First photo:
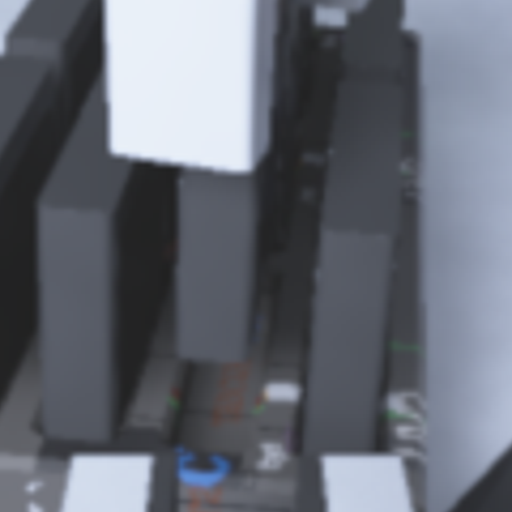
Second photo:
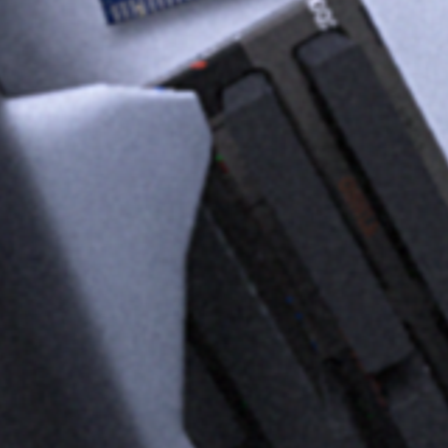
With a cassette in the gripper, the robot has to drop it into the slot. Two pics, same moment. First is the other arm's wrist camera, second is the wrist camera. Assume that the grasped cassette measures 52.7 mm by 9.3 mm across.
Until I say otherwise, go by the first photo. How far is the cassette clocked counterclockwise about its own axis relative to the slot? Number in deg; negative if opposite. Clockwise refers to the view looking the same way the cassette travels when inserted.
0
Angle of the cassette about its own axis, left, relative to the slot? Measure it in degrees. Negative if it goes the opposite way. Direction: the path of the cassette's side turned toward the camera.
0
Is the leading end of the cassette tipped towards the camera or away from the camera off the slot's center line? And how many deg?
0°
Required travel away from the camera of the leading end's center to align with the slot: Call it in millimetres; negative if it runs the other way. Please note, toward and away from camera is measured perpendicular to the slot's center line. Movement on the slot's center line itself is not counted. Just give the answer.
0
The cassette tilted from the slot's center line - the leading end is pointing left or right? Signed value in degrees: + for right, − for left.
0
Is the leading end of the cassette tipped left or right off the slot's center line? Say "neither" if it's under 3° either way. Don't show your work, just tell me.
neither
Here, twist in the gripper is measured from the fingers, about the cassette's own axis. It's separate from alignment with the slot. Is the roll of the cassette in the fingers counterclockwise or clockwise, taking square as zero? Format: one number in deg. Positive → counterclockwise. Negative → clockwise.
9
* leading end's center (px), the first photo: (232, 270)
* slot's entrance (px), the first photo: (226, 347)
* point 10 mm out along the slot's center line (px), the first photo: (230, 283)
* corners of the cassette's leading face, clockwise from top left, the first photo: (217, 192), (279, 197), (249, 364), (174, 358)
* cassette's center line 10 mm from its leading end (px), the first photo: (235, 201)
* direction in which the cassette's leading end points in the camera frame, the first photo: [-0.04, 0.81, 0.58]
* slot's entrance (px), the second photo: (232, 237)
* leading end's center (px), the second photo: (233, 255)
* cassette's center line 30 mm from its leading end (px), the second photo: (236, 307)
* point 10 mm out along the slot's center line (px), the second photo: (233, 251)
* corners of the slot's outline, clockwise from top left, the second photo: (143, 136), (188, 110), (318, 334), (274, 358)
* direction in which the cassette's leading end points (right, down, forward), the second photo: [0.00, -0.19, 0.98]
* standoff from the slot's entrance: 12 mm
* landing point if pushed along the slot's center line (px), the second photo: (232, 239)
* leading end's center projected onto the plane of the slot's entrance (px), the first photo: (228, 346)
